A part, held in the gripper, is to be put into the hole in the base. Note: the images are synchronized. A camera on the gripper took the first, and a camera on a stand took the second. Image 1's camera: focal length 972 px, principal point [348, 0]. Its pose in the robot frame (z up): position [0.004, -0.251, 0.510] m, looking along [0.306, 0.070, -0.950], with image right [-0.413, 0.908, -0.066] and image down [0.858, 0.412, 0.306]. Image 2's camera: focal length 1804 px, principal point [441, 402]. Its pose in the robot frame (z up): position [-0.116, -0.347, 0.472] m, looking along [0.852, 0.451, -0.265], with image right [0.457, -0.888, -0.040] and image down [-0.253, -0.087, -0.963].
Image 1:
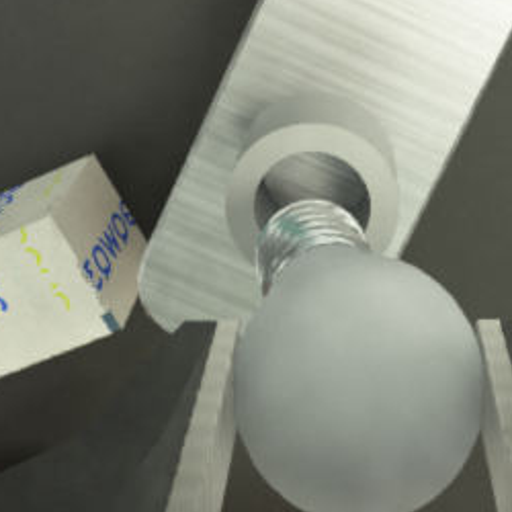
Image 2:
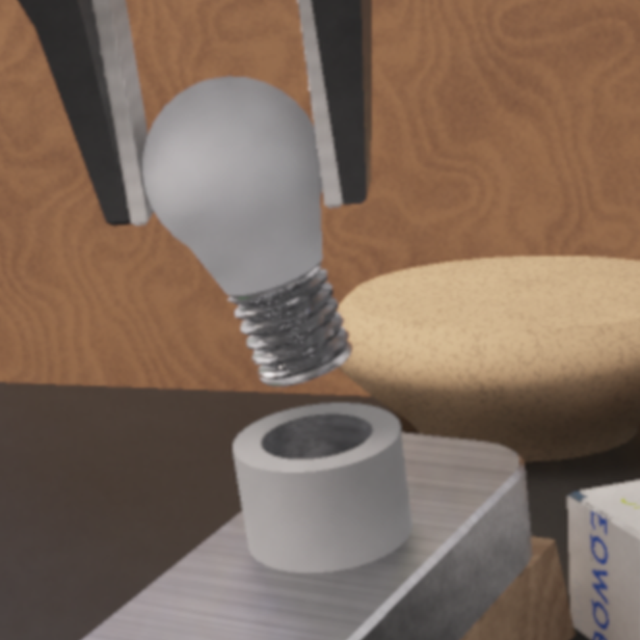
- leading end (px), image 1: [308, 249]
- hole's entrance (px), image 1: [312, 207]
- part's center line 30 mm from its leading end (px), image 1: [372, 418]
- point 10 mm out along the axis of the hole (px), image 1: [308, 244]
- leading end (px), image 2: [308, 365]
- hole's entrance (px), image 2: [316, 436]
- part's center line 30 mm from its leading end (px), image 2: [218, 127]
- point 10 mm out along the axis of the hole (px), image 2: [305, 358]
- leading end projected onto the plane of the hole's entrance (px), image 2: [317, 432]
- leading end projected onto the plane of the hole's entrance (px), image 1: [312, 216]
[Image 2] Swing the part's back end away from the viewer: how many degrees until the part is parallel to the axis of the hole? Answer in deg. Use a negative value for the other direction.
-2
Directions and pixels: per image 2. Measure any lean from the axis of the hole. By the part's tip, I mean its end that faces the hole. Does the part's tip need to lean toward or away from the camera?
It needs to lean away from the camera.
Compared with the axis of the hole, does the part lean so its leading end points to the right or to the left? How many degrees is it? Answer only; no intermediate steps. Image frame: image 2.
right, 12°
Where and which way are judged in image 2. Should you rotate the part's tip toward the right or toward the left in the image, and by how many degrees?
Toward the left, 12°
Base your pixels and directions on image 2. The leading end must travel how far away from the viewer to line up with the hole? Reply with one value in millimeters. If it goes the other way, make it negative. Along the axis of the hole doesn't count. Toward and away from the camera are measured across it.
-1
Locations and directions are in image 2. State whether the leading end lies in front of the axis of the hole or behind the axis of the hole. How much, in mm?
behind, 1 mm
